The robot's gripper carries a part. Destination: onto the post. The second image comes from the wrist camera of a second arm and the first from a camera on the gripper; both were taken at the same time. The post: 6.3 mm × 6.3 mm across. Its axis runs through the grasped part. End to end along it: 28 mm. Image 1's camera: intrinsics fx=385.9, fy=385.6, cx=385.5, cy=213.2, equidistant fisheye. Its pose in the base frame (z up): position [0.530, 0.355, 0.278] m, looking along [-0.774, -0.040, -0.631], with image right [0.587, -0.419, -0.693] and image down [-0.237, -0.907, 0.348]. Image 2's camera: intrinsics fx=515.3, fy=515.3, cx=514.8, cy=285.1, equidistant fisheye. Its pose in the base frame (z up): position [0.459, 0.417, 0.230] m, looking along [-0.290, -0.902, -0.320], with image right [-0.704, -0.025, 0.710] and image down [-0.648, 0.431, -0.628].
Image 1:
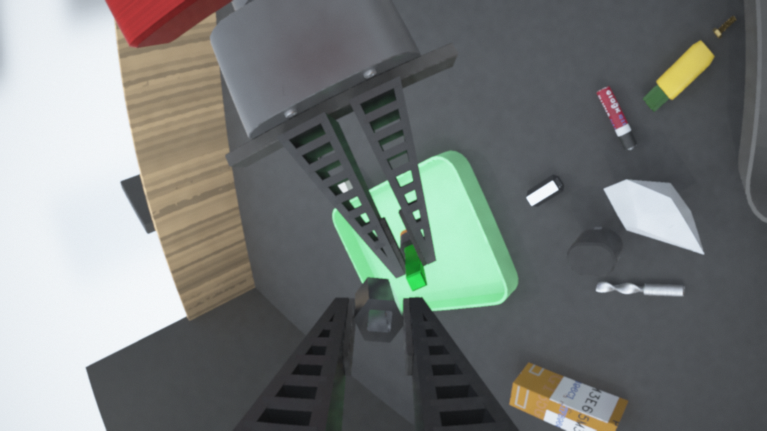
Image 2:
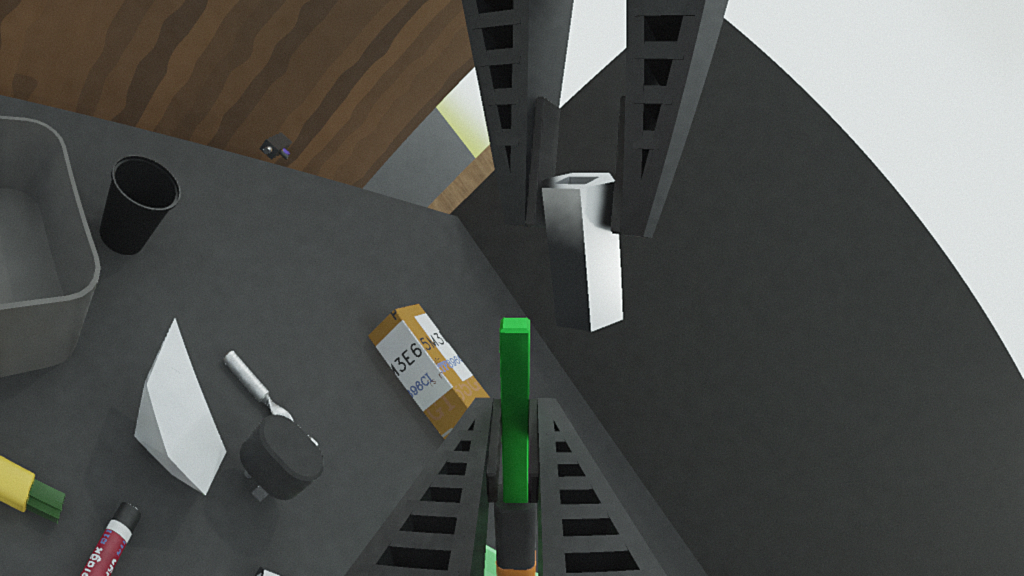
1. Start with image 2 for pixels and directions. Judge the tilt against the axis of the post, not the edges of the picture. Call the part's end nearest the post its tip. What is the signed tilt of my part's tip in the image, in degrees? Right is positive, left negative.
7°
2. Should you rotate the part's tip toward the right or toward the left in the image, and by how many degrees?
Toward the left, 7°
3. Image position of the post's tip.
[514, 322]
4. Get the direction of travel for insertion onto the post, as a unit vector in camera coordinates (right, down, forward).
[0.00, 0.93, 0.38]
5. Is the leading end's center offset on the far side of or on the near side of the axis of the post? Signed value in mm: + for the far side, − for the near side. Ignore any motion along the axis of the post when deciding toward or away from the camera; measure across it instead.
-1.5
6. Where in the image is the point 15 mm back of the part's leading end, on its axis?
[582, 246]
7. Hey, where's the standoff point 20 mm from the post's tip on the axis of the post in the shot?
[514, 231]
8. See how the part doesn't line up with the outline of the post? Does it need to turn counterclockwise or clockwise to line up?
counterclockwise
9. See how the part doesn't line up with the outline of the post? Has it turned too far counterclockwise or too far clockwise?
clockwise
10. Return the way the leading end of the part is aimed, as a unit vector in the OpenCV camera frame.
[0.12, 0.92, 0.38]
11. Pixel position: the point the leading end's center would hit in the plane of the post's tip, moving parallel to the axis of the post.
[587, 328]
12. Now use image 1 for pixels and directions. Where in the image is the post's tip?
[416, 281]
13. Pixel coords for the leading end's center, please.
[376, 295]
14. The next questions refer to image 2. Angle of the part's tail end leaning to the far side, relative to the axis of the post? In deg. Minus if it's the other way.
-1
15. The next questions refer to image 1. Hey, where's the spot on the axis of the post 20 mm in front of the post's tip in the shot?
[418, 300]
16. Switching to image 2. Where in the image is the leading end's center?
[588, 315]
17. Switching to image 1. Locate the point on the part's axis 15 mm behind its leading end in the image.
[377, 307]
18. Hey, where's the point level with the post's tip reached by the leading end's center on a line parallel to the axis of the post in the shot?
[376, 292]
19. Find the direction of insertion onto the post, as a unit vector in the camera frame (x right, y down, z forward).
[0.04, -0.13, 0.99]
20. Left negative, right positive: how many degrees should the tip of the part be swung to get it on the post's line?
6°
